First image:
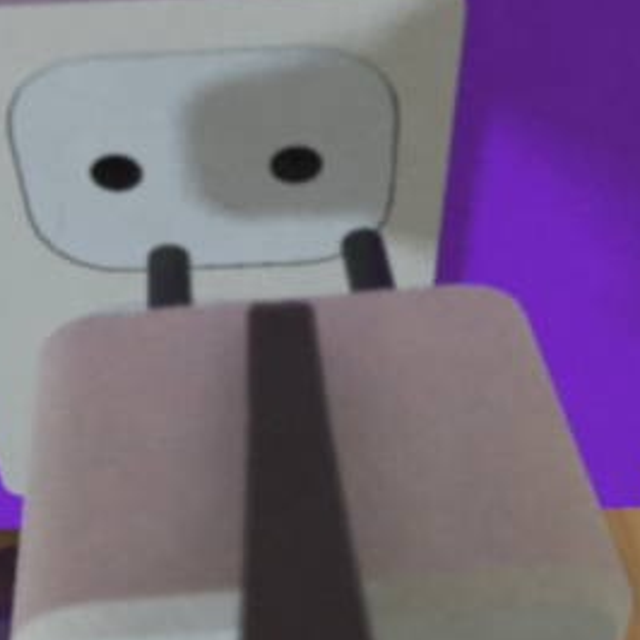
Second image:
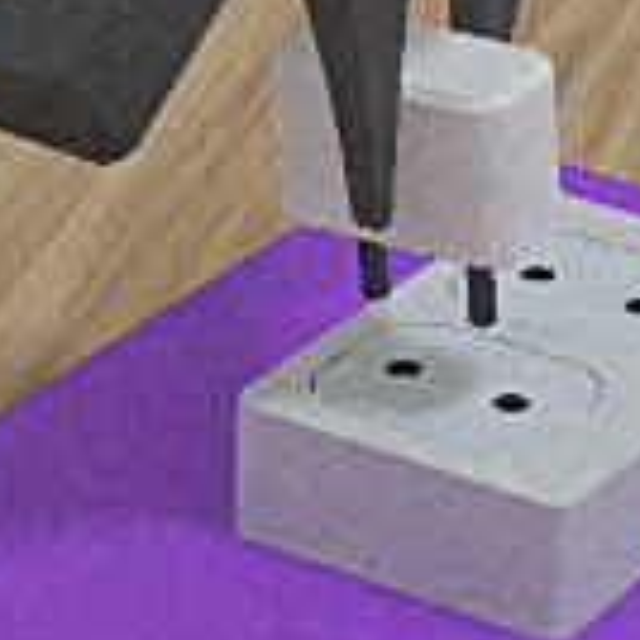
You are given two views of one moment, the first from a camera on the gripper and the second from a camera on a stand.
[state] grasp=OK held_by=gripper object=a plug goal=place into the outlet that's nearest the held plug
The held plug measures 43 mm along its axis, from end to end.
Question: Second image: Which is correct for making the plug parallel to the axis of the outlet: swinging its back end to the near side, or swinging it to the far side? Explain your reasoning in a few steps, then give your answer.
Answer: Tip at (429, 309)
30 mm back along its center line: (416, 132)
If it were straight, that would be at (436, 127)
The difference has a component of 4.3 px to the near side
At about 2.9 px/mm, that's 4.3 / 2.9 = 1.5 mm
Its back end leans asin(1.5 / 30) = 3° that way, so its tip points to the far side
Final answer: Far side

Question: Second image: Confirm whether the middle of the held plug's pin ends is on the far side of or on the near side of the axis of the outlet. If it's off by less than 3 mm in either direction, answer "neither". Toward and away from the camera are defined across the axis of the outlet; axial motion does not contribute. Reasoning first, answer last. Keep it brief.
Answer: The second image: tip at (429, 309), outlet at (457, 385)
The first image: tip at (264, 248), outlet at (206, 169)
Let g be the gap along the axis, d the offset away from the second image's camera, and s the offset to the right in the second image
s ≈ -4.5 mm
In the second image it looks 11.3 mm out along the axis: 0.88 g + 0.48 d = 11.3
In the first image it looks 5.8 mm across the axis (right is positive): 0.58 d - 0.81 s = 5.8
Solving: g = 10.8 mm, d = 3.7 mm
Final answer: Far side

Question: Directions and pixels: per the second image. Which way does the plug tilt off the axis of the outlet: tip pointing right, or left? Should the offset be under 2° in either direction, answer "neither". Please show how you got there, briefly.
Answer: Tip at (429, 309)
30 mm back along its center line: (416, 132)
If it were straight, that would be at (436, 127)
The difference has a component of 19.8 px left
At about 6.87 px/mm, that's 19.8 / 6.87 = 2.9 mm
Its back end leans asin(2.9 / 30) = 6° that way, so its tip points right
Final answer: Right

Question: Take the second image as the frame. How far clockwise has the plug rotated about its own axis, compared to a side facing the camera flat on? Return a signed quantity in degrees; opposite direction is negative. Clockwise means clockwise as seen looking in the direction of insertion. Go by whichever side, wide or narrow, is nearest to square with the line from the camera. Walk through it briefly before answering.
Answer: Across its tip, its midline runs from (365, 292) to (495, 325)
Square to the camera, that would run from (351, 316) to (507, 301)
So it's rolled about 36° clockwise
Final answer: 36

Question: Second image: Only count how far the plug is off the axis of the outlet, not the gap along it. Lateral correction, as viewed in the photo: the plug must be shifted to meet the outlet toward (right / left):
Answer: Right

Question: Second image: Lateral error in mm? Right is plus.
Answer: -4.5 mm
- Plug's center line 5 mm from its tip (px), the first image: (269, 284)
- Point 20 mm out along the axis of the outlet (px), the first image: (206, 321)
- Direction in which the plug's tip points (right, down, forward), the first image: [-0.05, -0.59, 0.80]
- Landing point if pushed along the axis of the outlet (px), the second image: (427, 373)
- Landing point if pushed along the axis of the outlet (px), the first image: (260, 170)

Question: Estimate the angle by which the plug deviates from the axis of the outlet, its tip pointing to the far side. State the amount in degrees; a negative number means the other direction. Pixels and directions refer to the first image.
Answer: 5

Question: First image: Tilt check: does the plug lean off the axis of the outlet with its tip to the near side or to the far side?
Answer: Far side
